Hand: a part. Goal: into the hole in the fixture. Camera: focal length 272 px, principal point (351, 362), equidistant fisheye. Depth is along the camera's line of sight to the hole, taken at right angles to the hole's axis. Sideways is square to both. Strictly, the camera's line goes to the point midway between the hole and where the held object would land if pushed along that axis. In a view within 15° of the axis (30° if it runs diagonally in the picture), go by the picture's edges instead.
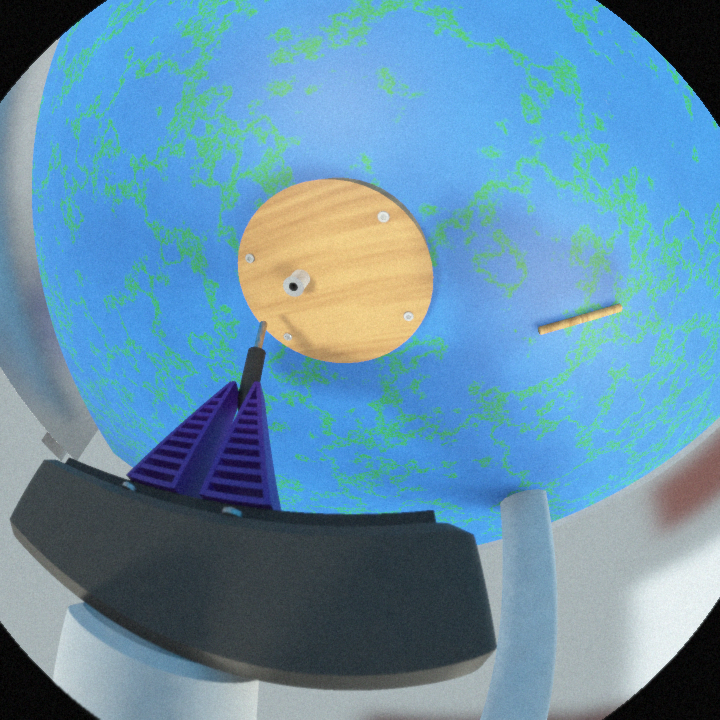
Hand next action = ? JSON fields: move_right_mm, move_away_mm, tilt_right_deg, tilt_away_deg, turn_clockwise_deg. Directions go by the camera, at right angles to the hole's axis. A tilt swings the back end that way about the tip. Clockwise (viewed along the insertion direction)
{"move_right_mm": 0.0, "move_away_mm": -24.8, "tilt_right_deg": -19, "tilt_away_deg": -6, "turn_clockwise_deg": 0}
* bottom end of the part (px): (263, 322)
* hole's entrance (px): (293, 286)
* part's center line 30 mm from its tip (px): (252, 374)
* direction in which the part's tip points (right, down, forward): [0.00, -0.85, 0.53]
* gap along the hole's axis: 4.5 mm
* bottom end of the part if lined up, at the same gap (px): (289, 291)
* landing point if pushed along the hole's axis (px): (267, 317)
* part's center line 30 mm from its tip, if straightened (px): (235, 360)
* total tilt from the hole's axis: 20 degrees
